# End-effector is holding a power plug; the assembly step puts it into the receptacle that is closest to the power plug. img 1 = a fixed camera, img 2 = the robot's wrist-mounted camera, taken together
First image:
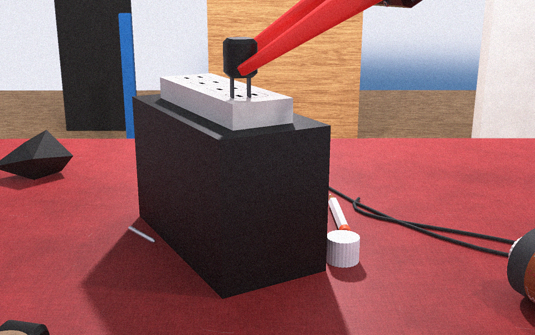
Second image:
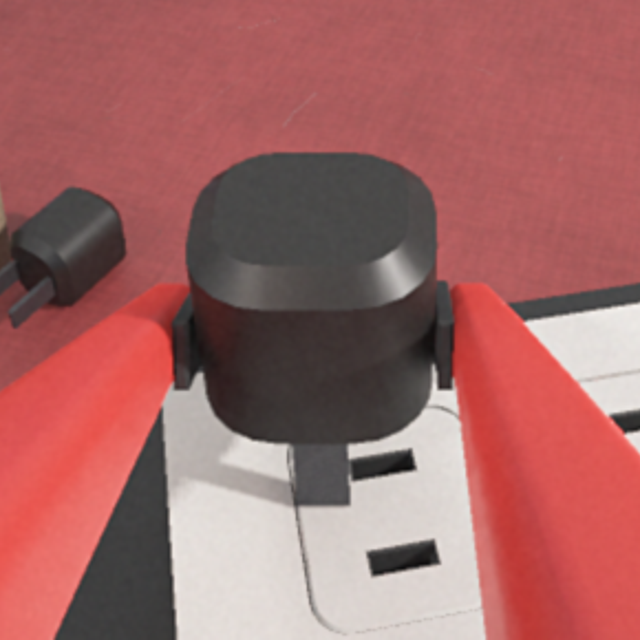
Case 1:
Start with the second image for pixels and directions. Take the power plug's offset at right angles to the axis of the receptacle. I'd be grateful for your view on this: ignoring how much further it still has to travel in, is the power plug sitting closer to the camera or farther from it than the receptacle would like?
farther

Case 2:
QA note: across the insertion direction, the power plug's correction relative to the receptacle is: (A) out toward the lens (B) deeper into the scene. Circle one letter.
A

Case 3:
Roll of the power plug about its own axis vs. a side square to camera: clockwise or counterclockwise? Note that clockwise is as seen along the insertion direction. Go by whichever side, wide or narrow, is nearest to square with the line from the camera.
clockwise

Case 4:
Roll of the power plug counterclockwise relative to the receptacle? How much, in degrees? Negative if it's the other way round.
-12

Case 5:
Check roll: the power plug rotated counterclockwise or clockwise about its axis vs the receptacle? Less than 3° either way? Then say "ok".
clockwise

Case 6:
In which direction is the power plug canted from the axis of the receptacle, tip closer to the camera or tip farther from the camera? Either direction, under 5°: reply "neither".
neither
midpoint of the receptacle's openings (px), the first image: (246, 95)
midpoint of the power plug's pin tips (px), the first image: (240, 97)
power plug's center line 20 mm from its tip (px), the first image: (240, 69)
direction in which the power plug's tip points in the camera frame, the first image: [0.00, 0.96, 0.29]
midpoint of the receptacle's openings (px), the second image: (392, 509)
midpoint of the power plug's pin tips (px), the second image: (326, 457)
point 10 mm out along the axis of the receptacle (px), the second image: (392, 458)
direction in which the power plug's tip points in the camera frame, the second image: [0.00, 0.79, 0.62]
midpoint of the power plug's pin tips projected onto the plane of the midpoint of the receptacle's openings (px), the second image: (326, 458)
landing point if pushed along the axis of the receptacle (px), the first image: (240, 97)
